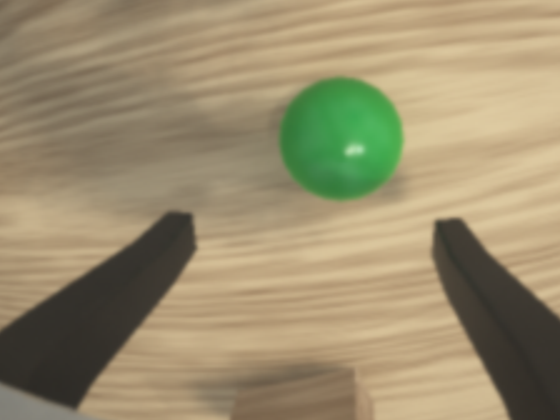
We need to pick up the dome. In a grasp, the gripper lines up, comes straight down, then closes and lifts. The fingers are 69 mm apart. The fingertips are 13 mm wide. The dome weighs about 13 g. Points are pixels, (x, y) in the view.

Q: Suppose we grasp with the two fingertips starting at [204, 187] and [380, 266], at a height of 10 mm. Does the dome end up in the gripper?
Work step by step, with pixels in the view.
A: Way in: clear.
Between the pads: nothing. They close 9 mm to the side of it.
Answer: No
